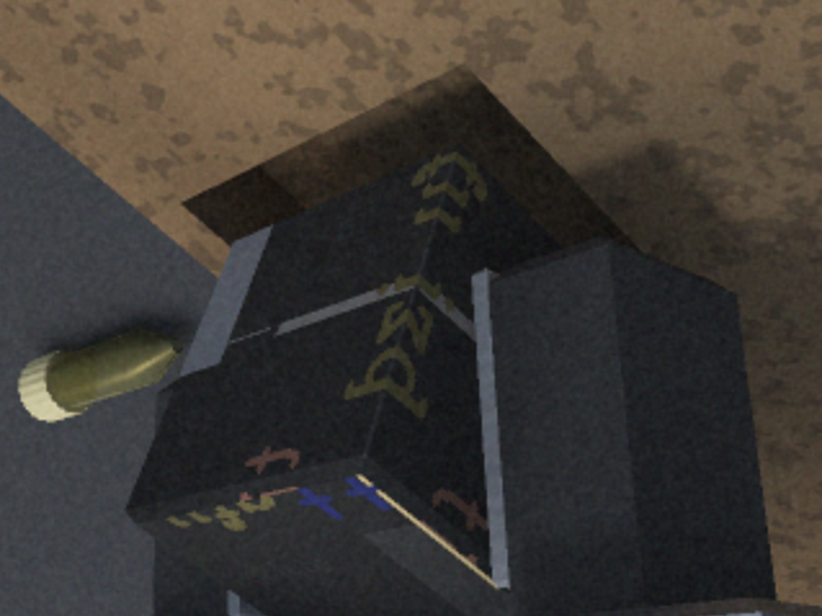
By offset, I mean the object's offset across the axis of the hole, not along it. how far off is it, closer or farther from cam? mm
farther, 1 mm
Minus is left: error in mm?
1 mm
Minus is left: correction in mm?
-1 mm
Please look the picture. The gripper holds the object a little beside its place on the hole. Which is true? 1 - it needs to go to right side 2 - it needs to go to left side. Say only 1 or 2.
2
